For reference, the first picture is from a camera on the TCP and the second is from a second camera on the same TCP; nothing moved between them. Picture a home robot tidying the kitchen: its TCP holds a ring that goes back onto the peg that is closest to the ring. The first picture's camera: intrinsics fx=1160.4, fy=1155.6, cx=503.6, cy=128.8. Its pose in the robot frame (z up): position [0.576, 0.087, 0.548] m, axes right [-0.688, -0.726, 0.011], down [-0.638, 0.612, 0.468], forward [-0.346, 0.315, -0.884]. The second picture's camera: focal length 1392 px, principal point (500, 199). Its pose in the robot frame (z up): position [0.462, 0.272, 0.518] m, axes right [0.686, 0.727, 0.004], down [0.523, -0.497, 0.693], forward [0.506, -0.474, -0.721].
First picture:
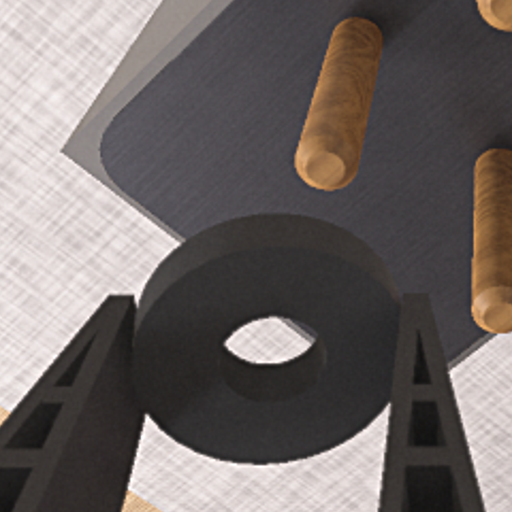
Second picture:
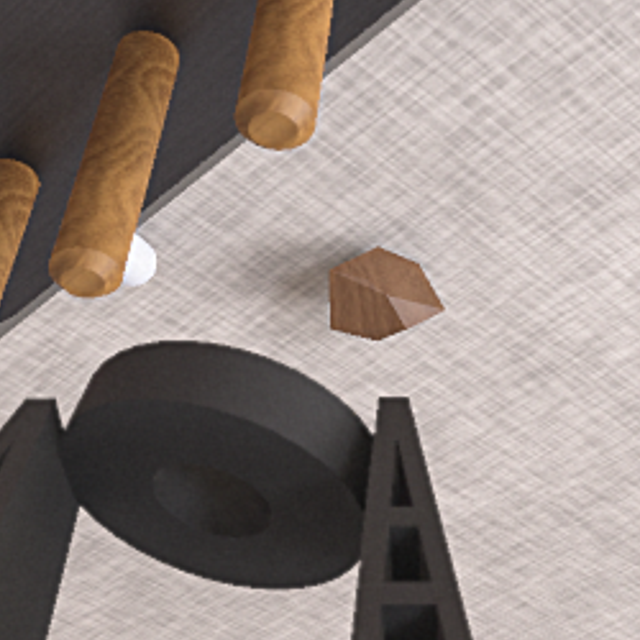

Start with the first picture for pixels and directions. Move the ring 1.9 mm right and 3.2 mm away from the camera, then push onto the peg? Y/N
No. Swing the ring's back end 11 degrees left and 4 degrees away from the camera, pivoting on its leading end. Then make that move, and push it straight on.
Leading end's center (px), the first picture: (270, 323)
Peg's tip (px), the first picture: (325, 168)
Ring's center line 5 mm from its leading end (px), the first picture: (272, 347)
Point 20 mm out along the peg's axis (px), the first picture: (308, 236)
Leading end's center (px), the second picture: (236, 441)
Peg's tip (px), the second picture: (273, 130)
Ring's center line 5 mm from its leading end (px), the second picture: (220, 480)
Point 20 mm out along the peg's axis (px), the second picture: (254, 243)
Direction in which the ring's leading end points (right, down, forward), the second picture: [0.20, -0.68, 0.70]
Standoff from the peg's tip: 45.5 mm
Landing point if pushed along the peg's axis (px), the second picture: (283, 152)
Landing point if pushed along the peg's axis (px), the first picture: (318, 149)
